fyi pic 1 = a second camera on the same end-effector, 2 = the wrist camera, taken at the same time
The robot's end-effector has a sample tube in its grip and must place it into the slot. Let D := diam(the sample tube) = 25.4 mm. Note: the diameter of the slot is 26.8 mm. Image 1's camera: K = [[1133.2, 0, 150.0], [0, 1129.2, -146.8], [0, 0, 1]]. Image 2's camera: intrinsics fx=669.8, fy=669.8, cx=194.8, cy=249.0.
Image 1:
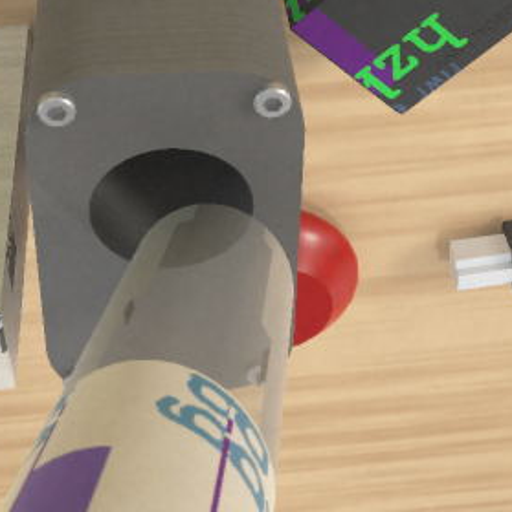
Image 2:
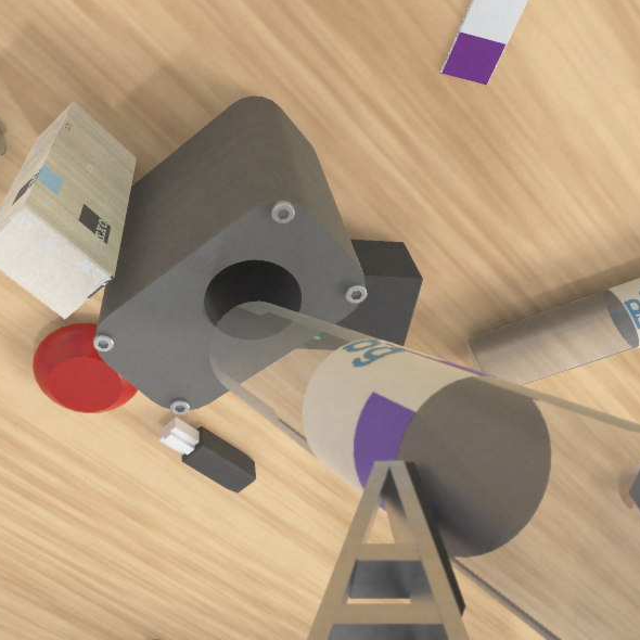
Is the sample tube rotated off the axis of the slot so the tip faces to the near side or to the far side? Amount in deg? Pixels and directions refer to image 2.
far side, 26°

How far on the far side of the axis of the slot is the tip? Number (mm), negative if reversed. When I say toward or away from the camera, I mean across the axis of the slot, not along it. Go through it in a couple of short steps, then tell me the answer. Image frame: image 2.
Image 2: tip at [253, 348], slot at [252, 301]
Image 1: tip at [211, 283], slot at [171, 210]
Let g be the gap along the axis, d the offset away from image 2's camera, and s the offset to the right in image 2
s ≈ -1.3 mm
In image 2 it looks 12.4 mm out along the axis: 0.58 g + 0.81 d = 12.4
In image 1 it looks 5.6 mm across the axis (right is positive): 0.82 d + 0.57 s = 5.6
Solving: g = 10.6 mm, d = 7.7 mm
Answer: 7.7

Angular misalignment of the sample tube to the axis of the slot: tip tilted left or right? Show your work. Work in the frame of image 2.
Tip at [253, 348]
50 mm back along its center line: [343, 395]
If it were straight, that would be at [272, 506]
The difference has a component of 82.4 px right
At about 5.07 px/mm, that's 82.4 / 5.07 = 16.3 mm
Its tail end leans asin(16.3 / 50) = 19° that way, so its tip points left
Answer: left

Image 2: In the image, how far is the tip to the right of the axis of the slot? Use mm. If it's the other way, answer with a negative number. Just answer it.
-1.3
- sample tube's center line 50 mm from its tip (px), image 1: [165, 439]
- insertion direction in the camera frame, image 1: [-0.03, -0.48, 0.88]
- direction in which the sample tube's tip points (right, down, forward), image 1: [0.16, 0.02, 0.99]
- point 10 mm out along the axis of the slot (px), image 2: [255, 323]
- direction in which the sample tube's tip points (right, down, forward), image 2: [-0.26, -0.04, 0.96]
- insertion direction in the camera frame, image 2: [0.00, -0.52, 0.86]
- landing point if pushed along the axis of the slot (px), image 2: [250, 324]
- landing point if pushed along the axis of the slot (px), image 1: [206, 231]

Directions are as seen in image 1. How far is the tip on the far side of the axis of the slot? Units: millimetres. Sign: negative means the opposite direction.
5.5

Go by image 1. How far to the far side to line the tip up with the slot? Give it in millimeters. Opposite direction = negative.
-5.5
